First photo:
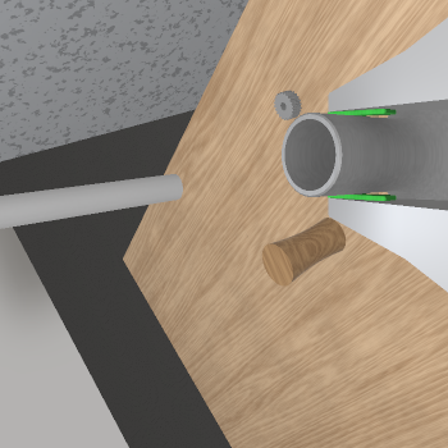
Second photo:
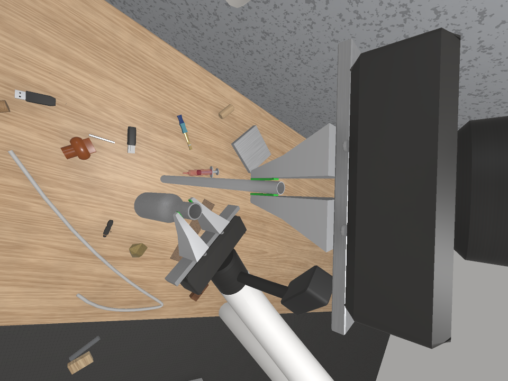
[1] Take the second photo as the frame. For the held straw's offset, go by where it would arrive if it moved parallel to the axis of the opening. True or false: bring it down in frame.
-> True
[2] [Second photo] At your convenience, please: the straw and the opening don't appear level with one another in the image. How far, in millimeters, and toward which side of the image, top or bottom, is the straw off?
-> Toward the top, 30 mm
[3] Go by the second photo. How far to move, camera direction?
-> 40 mm away from the camera.
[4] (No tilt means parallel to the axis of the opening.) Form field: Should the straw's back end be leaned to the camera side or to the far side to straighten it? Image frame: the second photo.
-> The back end should be leaned 4° to the far side.
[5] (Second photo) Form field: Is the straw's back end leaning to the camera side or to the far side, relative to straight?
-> The back end leans 4° to the camera side.
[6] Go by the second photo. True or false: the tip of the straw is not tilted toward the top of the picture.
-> False
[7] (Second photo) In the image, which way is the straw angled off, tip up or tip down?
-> Tip up
